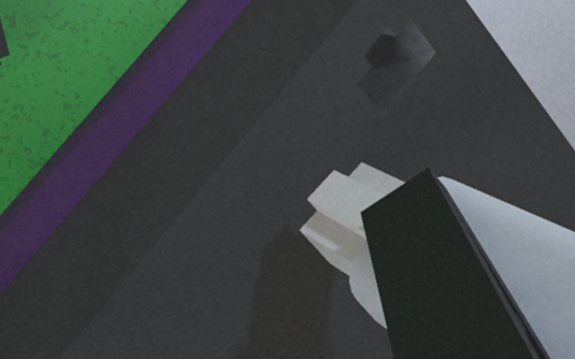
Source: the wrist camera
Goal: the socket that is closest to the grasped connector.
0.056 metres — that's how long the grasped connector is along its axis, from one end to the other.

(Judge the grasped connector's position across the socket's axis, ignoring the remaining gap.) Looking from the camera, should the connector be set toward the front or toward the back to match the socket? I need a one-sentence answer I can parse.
It should be set toward the back.
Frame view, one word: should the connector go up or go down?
up
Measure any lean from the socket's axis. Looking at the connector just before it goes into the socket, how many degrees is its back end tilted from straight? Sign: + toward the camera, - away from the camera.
+7°
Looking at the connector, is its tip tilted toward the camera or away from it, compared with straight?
away
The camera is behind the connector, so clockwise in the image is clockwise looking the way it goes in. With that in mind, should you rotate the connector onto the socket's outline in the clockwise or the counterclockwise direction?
Rotate it in the counterclockwise direction.
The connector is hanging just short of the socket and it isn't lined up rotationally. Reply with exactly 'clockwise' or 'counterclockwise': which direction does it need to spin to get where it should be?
counterclockwise
